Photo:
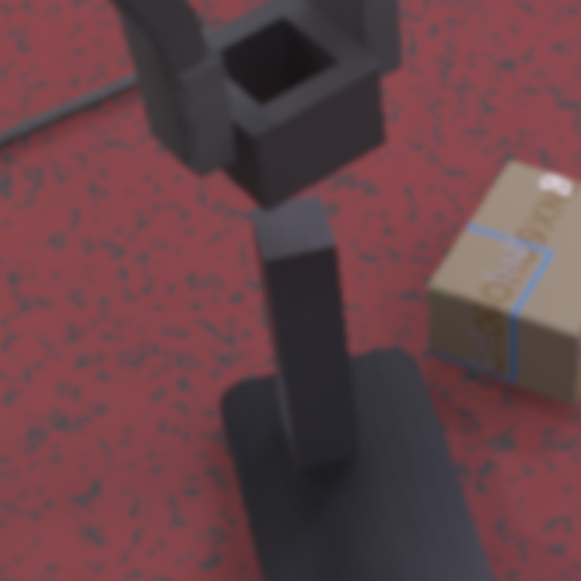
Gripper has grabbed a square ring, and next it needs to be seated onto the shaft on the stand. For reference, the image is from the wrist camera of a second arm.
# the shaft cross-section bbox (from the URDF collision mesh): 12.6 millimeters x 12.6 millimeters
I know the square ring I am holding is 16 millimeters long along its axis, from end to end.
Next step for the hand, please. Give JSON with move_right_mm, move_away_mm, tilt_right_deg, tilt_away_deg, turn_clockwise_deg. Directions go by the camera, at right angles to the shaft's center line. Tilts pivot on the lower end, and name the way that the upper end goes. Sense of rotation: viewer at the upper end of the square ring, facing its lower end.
{"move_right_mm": -0.6, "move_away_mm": 0.3, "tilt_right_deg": 1, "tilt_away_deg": 0, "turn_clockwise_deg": 23}

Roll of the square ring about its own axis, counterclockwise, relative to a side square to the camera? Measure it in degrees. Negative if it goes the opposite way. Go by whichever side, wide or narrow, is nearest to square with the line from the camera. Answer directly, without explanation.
30
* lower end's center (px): x=284, y=138
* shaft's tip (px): x=292, y=226
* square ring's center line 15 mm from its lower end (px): x=273, y=66
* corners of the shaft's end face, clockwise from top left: x=248, y=209, x=320, y=193, x=337, y=244, x=264, y=260
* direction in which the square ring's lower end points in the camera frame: [0.06, 0.60, 0.80]
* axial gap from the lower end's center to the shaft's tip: 20.1 mm
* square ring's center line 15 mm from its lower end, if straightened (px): x=274, y=66
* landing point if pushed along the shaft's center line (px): x=296, y=227
